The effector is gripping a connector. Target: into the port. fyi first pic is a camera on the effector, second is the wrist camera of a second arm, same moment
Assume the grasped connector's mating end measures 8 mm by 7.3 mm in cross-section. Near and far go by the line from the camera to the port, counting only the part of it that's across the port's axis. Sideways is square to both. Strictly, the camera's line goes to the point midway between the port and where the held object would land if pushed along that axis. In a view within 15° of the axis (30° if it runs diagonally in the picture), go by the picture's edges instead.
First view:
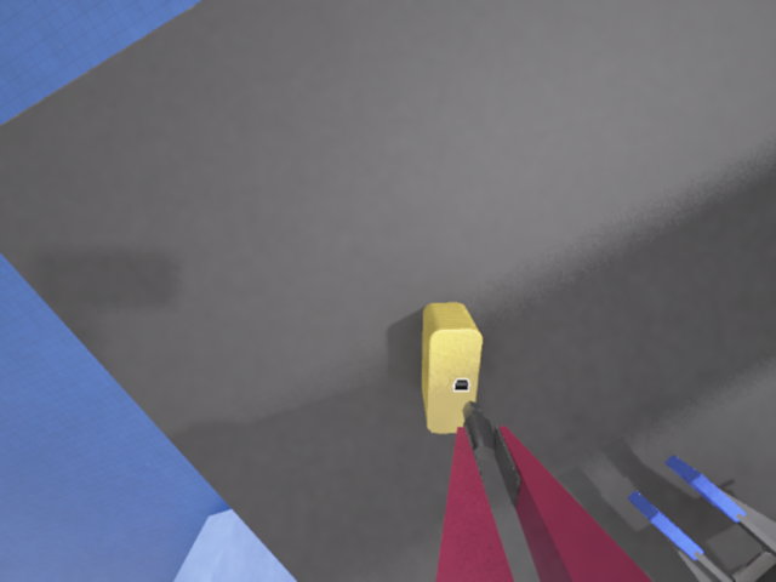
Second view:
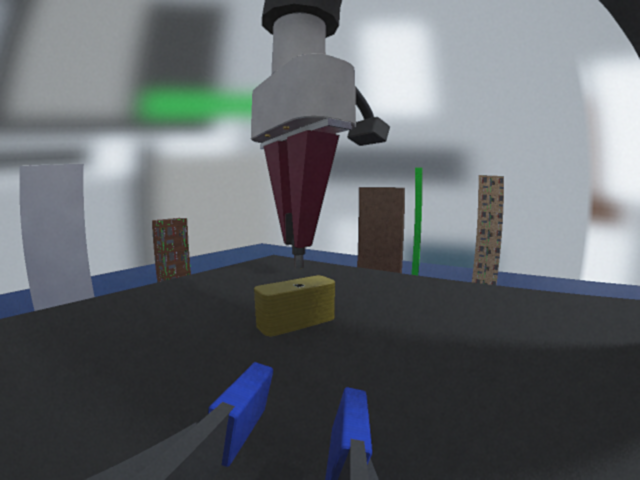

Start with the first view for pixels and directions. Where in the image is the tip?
[471, 406]
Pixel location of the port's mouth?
[461, 385]
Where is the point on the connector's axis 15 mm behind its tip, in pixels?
[477, 428]
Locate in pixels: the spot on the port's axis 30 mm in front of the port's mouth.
[474, 424]
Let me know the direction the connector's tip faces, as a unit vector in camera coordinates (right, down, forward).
[0.06, -0.36, 0.93]
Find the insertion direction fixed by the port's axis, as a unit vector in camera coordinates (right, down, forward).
[0.01, -0.36, 0.93]
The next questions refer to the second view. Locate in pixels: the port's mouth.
[299, 285]
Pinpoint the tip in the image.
[299, 267]
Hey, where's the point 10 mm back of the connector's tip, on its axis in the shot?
[298, 256]
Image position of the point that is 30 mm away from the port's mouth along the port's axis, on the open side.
[298, 252]
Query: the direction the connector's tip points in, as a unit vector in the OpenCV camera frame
[0.03, 0.99, 0.11]
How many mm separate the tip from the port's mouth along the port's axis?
17.1 mm
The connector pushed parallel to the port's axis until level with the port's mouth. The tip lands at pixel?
[299, 286]
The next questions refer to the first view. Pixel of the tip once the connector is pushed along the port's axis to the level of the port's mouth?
[464, 386]
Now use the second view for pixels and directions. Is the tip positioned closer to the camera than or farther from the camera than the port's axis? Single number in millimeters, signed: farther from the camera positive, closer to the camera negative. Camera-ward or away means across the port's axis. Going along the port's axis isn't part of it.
-1.8
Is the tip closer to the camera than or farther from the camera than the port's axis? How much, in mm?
1.8 mm closer
